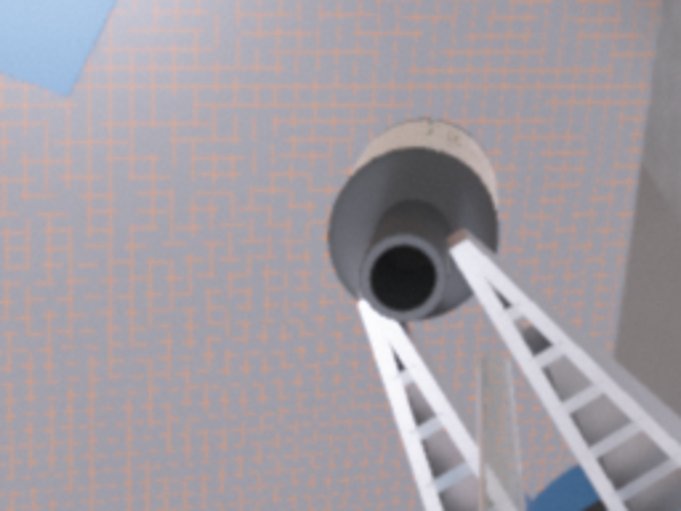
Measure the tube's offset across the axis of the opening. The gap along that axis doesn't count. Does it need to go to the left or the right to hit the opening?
left
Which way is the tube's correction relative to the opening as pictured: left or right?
Left
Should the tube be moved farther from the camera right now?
No
